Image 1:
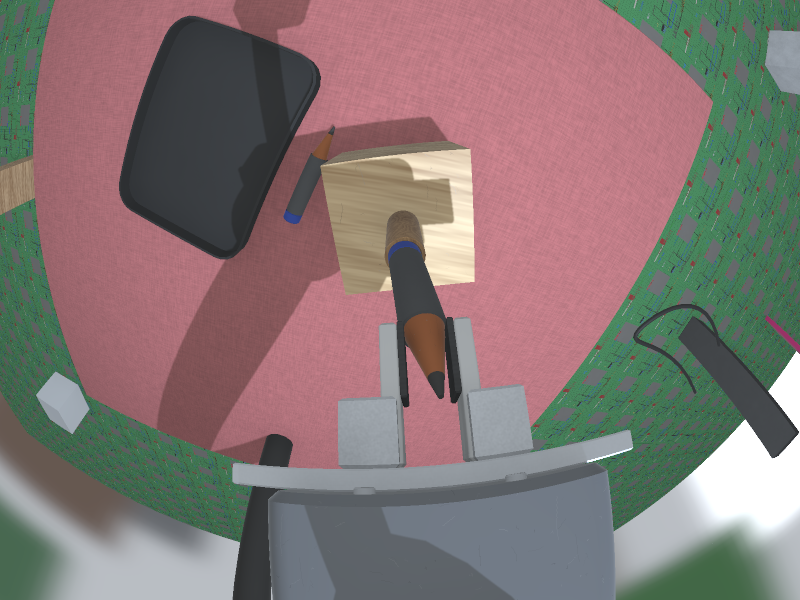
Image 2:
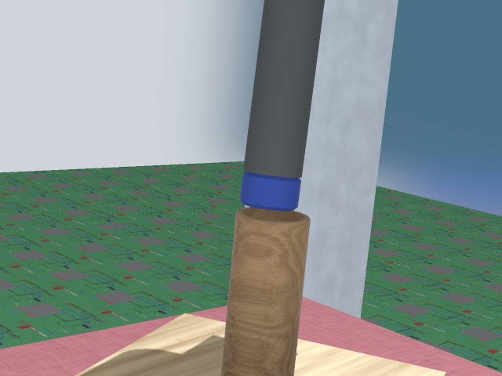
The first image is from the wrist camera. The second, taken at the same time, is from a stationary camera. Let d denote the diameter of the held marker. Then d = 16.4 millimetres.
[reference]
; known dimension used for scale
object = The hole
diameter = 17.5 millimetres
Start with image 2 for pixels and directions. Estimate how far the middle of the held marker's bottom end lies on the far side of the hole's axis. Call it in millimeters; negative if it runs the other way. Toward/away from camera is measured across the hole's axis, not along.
+0.2

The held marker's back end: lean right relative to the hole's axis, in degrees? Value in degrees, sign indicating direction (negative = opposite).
+1.6

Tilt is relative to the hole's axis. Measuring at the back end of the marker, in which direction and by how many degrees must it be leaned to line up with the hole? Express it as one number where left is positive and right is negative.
+1.6°

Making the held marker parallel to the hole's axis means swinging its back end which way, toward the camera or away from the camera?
toward

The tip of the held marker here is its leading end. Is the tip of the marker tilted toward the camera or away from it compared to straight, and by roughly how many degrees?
Toward the camera, 4.2°
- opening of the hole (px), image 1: (405, 256)
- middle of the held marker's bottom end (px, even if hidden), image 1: (404, 255)
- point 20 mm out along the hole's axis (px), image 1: (406, 274)
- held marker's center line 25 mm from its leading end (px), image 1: (410, 277)
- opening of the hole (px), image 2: (273, 214)
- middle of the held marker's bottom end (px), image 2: (268, 206)
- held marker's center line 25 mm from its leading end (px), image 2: (279, 117)
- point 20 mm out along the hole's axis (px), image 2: (280, 143)
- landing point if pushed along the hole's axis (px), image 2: (267, 213)
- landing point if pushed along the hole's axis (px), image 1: (404, 253)
